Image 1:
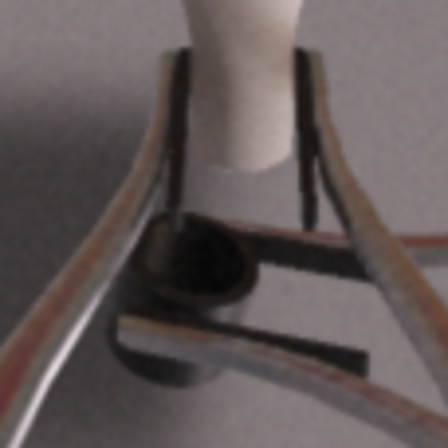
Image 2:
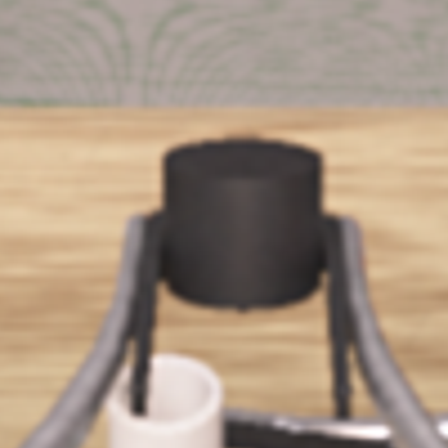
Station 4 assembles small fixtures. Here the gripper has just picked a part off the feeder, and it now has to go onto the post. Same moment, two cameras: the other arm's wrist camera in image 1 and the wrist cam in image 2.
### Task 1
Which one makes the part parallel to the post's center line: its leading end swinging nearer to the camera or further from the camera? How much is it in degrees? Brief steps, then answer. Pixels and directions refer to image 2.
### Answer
Leading end at (242, 284)
10 mm back along its center line: (243, 209)
If it were straight, that would be at (243, 218)
The difference has a component of 11.9 px further from the camera
At about 4.35 px/mm, that's 11.9 / 4.35 = 2.7 mm
Its tail end leans asin(2.7 / 10) = 16° that way, so its leading end points nearer to the camera
Answer: further, 16°

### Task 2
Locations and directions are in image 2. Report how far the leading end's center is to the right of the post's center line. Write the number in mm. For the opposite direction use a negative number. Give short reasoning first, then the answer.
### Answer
Leading end at (242, 284), post at (164, 391)
Gap along the axis ≈ 14.2 mm
Pushed straight on, it lands at (241, 371)
Its miss has a component of 76.6 px to the right
Scale that way ≈ 7.59 px/mm
Offset = 76.6 / 7.59 = 10.1 mm
Answer: 10.1

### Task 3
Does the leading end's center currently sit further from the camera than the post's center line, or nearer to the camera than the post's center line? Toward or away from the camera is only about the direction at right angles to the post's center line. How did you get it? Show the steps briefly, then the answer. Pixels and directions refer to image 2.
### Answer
Image 2: leading end at (242, 284), post at (164, 391)
Image 1: leading end at (194, 256), post at (242, 145)
Let g be the gap along the axis, d the offset away from image 2's camera, and s the offset to the right in image 2
s ≈ 10.1 mm
In image 2 it looks 13.2 mm out along the axis: 0.76 g + 0.64 d - 0.02 s = 13.2
In image 1 it looks -7.2 mm across the axis (right is positive): -0.94 d - 0.33 s = -7.2
Solving: g = 14.2 mm, d = 4.1 mm
Answer: further
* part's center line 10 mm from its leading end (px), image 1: (179, 304)
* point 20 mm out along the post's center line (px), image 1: (242, 255)
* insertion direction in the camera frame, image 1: [0.00, -0.92, -0.40]
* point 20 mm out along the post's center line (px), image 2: (162, 265)
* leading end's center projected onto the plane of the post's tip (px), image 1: (192, 175)

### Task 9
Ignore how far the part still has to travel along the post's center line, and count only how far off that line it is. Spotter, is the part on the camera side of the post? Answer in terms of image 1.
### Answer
Yes

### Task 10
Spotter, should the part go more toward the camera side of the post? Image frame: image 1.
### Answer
No

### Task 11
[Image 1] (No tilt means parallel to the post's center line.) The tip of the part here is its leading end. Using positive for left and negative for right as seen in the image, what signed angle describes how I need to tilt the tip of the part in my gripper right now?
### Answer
15°
